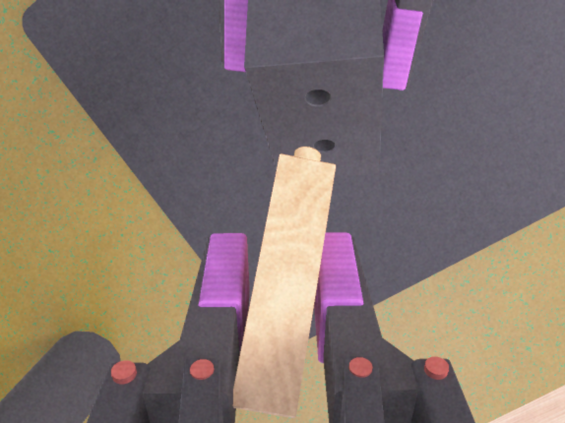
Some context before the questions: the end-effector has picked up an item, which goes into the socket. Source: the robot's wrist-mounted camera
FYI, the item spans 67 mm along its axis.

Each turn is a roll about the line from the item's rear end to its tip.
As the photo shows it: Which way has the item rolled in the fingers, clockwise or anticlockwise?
Clockwise
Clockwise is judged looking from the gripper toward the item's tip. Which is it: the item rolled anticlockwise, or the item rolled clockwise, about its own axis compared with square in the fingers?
Clockwise
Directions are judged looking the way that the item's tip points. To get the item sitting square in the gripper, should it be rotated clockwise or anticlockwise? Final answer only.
Anticlockwise
